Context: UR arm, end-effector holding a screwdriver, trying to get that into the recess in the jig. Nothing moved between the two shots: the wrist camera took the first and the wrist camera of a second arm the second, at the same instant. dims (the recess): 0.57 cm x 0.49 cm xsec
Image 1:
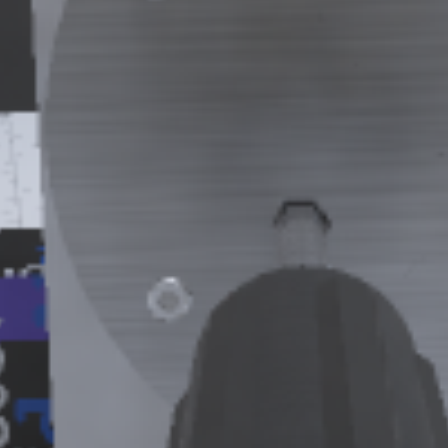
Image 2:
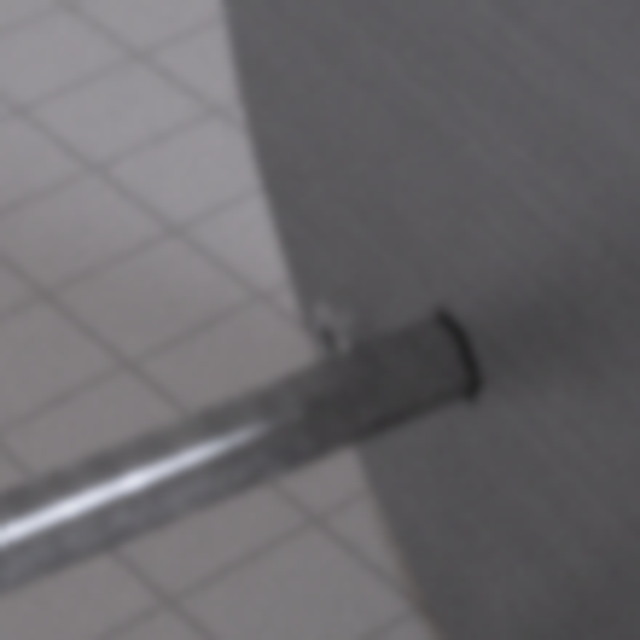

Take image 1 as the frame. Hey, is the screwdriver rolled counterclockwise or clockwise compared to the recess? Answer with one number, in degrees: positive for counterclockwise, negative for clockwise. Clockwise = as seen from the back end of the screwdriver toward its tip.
0
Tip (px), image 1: [300, 226]
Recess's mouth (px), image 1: [301, 225]
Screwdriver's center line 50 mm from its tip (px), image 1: [304, 341]
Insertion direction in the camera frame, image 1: [0.00, -0.10, 0.99]
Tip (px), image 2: [451, 355]
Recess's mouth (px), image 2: [454, 354]
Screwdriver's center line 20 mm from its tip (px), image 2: [123, 492]
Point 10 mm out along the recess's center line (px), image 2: [294, 421]
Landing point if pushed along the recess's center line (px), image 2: [453, 354]
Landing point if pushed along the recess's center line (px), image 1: [300, 225]
